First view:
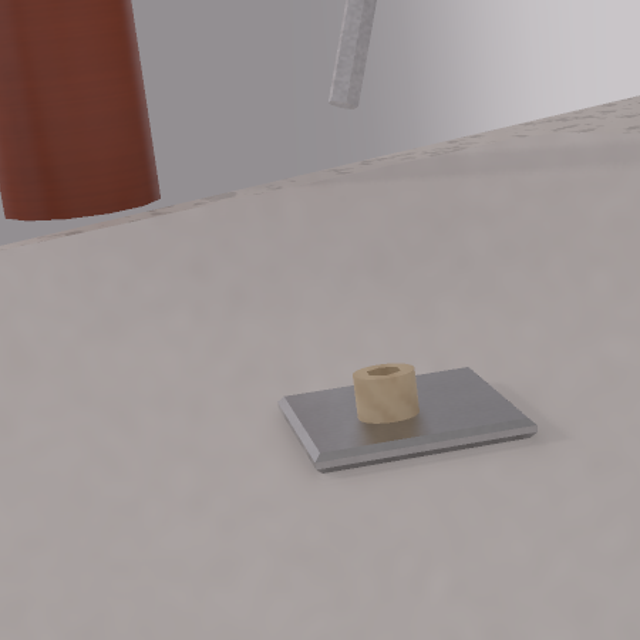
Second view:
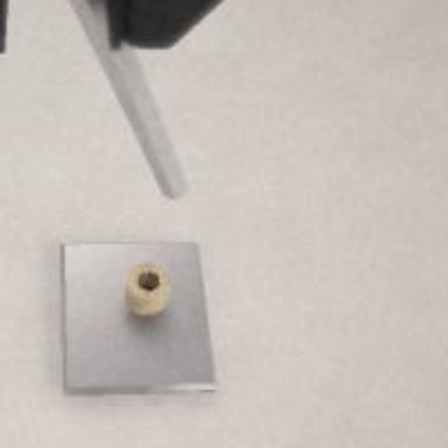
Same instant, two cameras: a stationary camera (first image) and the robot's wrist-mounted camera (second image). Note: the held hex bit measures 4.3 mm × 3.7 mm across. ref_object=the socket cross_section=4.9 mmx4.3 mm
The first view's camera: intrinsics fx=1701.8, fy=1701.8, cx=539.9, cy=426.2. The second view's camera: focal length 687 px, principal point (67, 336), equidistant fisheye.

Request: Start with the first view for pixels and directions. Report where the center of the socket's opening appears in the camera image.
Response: (383, 371)
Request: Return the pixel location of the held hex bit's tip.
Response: (342, 106)
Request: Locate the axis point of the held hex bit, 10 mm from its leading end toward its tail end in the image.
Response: (355, 31)
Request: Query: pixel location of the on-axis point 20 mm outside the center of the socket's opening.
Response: (365, 224)
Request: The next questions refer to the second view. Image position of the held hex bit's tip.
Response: (174, 188)
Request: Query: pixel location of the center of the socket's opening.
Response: (148, 281)
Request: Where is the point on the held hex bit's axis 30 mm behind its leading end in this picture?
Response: (122, 66)
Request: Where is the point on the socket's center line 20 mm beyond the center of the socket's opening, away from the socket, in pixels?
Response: (159, 219)
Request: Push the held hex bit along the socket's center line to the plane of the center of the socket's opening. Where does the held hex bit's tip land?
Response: (151, 305)
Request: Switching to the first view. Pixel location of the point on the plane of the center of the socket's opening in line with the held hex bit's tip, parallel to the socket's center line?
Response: (374, 363)
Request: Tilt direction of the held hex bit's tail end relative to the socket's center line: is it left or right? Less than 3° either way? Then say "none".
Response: right
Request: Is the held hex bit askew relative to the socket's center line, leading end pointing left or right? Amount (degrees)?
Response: left, 17°
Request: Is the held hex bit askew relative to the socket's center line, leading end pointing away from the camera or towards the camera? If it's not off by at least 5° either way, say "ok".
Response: towards
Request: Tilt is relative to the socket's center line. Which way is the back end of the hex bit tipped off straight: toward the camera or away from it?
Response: The back end is tipped away from the camera.
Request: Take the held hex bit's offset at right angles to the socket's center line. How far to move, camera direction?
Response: 5.3 mm toward the camera.
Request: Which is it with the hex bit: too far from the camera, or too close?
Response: Too far from the camera, 5.3 mm.
